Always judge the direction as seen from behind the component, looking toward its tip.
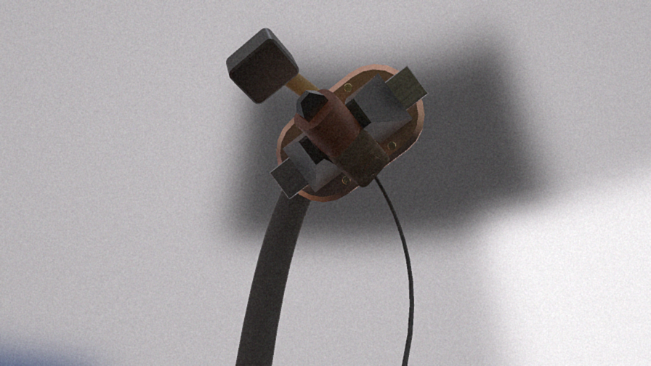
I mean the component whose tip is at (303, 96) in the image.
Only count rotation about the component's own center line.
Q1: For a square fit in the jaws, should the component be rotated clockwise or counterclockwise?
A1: Counterclockwise
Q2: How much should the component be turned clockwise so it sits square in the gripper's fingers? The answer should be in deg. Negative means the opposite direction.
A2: -17
